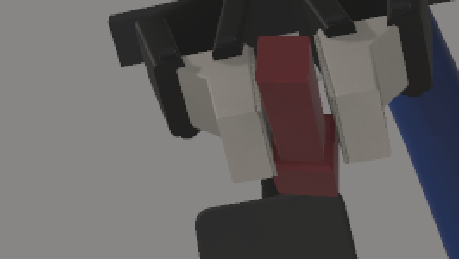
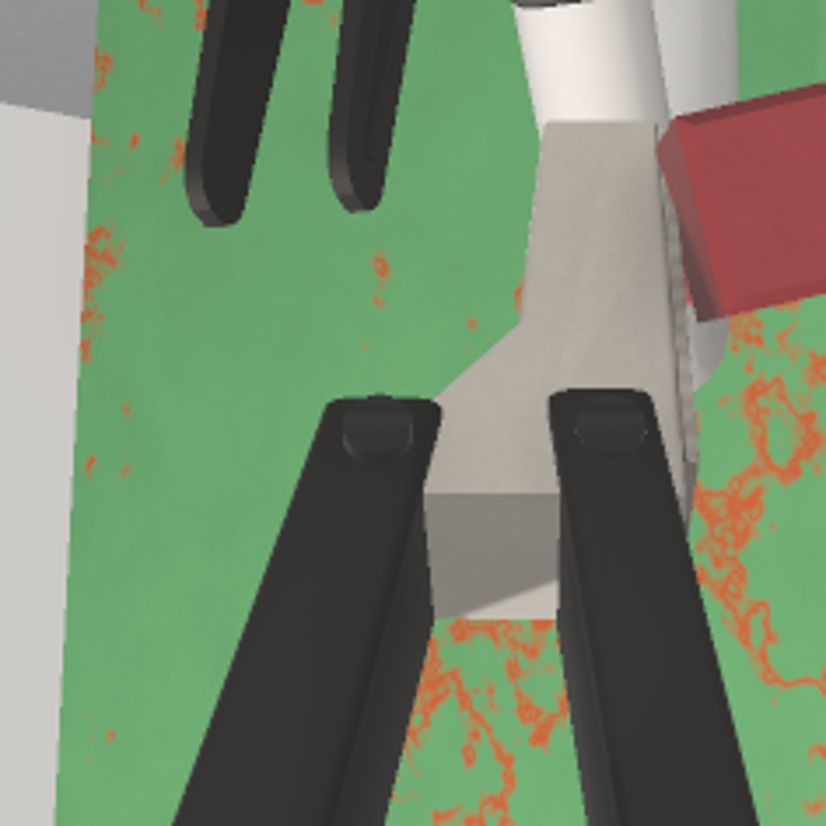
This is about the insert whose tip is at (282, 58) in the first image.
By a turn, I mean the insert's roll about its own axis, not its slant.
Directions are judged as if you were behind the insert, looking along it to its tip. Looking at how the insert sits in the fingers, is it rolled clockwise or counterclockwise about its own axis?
counterclockwise
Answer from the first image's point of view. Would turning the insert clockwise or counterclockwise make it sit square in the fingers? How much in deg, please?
counterclockwise, 13.1°
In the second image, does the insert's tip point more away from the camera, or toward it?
away
